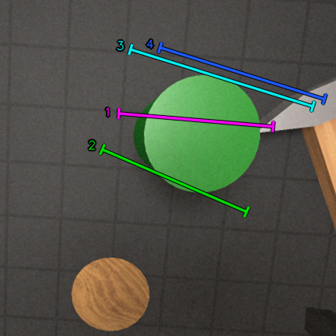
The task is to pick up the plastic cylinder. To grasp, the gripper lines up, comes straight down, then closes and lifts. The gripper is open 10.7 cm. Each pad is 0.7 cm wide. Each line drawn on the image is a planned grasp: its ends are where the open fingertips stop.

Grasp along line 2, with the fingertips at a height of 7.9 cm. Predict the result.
It slips out as the fingers close.
